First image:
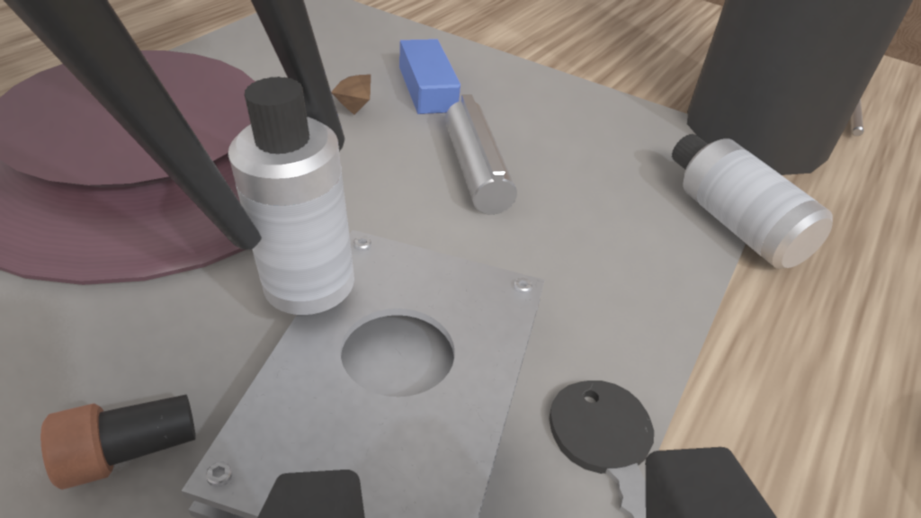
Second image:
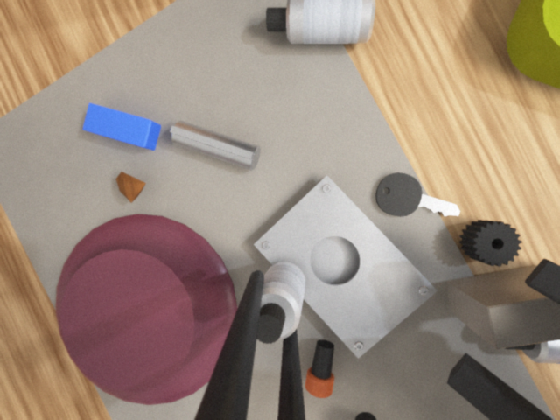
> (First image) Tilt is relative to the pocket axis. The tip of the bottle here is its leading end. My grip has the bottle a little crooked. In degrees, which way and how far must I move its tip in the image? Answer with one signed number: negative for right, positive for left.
4°
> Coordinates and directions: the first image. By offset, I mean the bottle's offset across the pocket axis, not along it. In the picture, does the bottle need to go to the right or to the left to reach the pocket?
It needs to go to the right.
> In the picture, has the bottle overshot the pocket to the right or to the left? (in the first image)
It has overshot to the left.
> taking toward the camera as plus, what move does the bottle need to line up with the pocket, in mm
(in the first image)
+22.0 mm
